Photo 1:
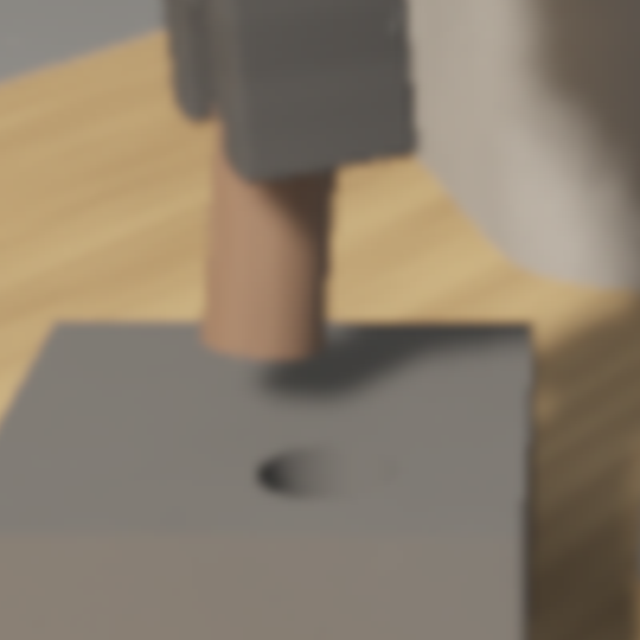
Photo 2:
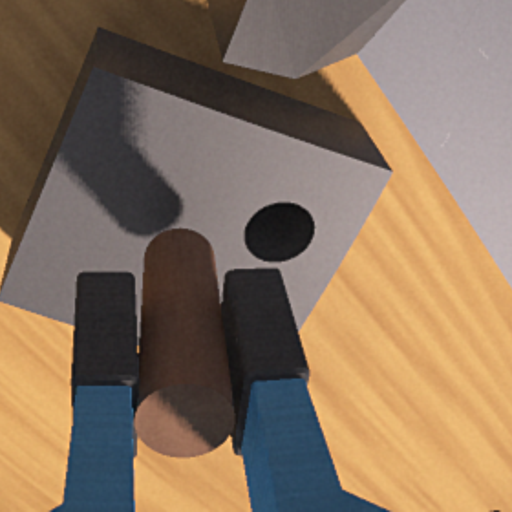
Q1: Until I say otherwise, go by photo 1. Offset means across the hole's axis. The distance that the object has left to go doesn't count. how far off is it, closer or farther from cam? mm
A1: farther, 18.3 mm
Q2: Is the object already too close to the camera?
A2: No
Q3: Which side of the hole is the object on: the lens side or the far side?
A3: the far side
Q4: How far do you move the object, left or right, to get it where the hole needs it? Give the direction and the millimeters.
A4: 5.5 mm right
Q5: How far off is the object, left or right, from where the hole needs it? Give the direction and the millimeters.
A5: 5.5 mm left
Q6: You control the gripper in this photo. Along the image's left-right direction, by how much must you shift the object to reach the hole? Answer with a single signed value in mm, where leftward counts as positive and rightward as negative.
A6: -5.5 mm
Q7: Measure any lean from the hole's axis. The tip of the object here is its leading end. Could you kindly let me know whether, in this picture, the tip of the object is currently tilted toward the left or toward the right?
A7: The tip is tilted toward the left.
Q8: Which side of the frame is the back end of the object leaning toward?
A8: Right
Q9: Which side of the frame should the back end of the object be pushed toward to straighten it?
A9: Left
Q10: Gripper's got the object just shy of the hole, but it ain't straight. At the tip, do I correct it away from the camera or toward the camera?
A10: Away
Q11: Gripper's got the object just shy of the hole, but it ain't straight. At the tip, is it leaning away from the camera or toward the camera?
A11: Toward
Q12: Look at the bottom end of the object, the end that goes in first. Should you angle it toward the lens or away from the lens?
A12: away
